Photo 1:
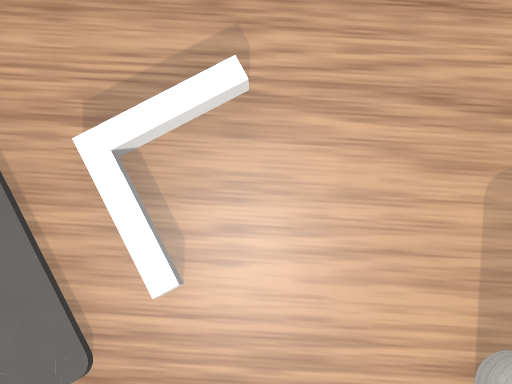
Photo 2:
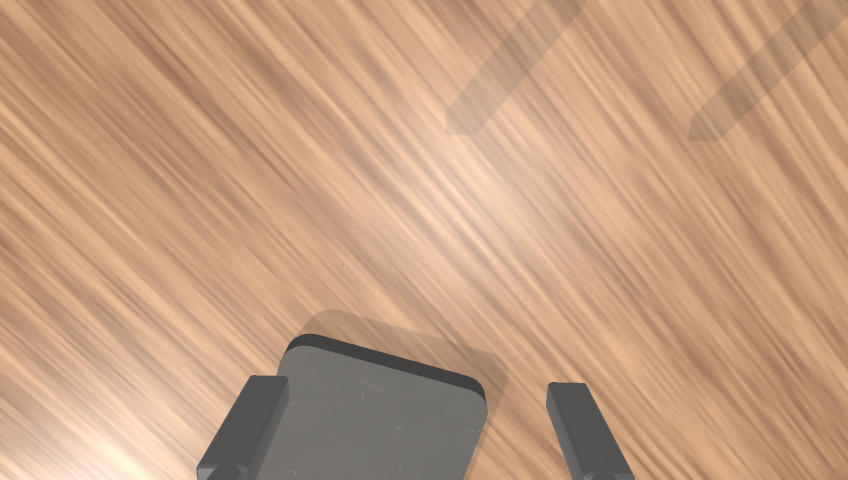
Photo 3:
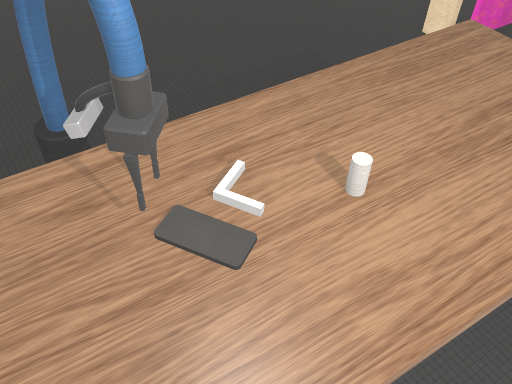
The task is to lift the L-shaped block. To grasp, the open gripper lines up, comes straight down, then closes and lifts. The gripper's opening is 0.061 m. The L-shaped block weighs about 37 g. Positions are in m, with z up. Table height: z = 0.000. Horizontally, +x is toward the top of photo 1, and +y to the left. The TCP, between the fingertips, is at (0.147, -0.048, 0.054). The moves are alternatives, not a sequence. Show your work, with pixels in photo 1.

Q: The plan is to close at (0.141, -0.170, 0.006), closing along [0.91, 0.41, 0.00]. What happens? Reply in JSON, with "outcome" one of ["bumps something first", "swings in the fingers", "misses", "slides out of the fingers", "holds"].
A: Open fingertips: (106, 60) and (152, 166)
Their height above the table: 0.006 m
Way in: clear.
The fingers overlap it by 0.012 m from their tips.
Width at the pads: 0.013 m
Once gripped, the pads press on it head-on.
Weight: about 37 g
Center of mass: (151, 162), 0.019 m horizontally from the middle of where it's gripped
The pads can hold that.
Answer: {"outcome": "holds"}

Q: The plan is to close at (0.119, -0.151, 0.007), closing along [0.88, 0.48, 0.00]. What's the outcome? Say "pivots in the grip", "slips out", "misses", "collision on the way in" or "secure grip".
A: Open fingertips: (60, 103) and (115, 208)
Their height above the table: 0.007 m
Way in: a finger hits the L-shaped block at (123, 218).
Answer: collision on the way in

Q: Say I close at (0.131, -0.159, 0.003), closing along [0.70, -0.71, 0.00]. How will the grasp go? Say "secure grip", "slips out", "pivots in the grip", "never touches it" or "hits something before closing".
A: Open fingertips: (63, 175) and (151, 92)
Their height above the table: 0.003 m
Way in: clear.
The fingers overlap it by 0.015 m from their tips.
They meet a corner or a slope.
That's too steep for friction to hold.
Answer: slips out

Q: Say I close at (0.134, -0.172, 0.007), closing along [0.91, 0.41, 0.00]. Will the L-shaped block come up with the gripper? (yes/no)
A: Open fingertips: (109, 72) and (155, 180)
Their height above the table: 0.007 m
Way in: clear.
The fingers overlap it by 0.011 m from their tips.
Width at the pads: 0.013 m
Once gripped, the pads press on it head-on.
Weight: about 37 g
Center of mass: (151, 162), 0.019 m horizontally from the middle of where it's gripped
The pads can hold that.
Answer: yes

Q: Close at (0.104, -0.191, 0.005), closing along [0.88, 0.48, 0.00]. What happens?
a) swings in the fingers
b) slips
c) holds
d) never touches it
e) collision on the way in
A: Open fingertips: (140, 133) and (197, 238)
Their height above the table: 0.005 m
Way in: a finger hits the L-shaped block at (140, 122).
Answer: e

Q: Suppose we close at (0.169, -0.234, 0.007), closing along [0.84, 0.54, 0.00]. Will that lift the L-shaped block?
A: Open fingertips: (222, 12) and (285, 109)
Their height above the table: 0.007 m
Way in: clear.
Between the pads: nothing. They close 0.006 m to the side of it.
Answer: No
